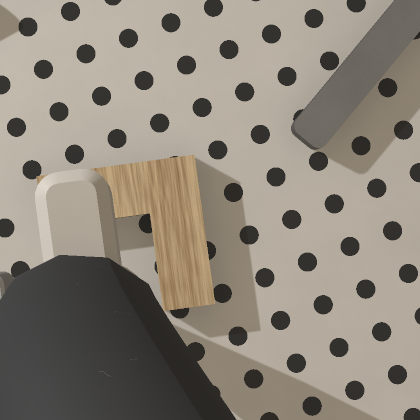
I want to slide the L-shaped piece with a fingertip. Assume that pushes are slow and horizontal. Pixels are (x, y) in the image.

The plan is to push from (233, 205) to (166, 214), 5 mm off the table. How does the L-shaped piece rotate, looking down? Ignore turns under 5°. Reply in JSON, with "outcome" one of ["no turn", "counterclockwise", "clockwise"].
{"outcome": "no turn"}

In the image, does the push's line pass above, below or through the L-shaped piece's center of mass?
Through it

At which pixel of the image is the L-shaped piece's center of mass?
(143, 217)
